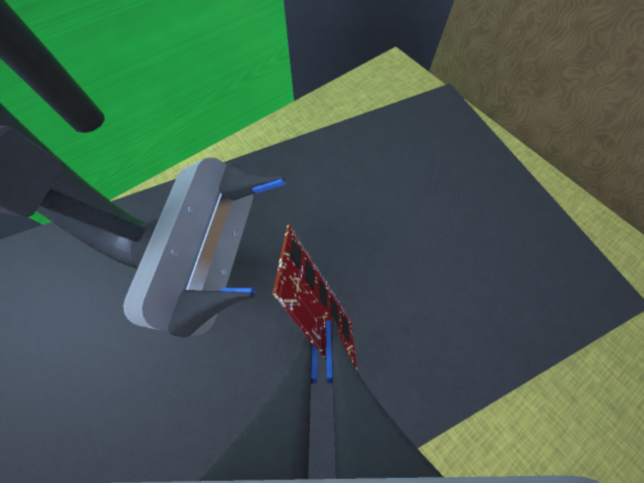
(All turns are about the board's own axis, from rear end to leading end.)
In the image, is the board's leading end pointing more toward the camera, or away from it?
Away

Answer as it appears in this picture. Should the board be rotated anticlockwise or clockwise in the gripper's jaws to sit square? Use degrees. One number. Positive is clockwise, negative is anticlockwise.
+27

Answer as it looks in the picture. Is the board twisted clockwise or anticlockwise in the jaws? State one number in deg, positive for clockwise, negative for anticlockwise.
-27

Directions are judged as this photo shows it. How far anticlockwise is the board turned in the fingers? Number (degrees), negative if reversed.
+27
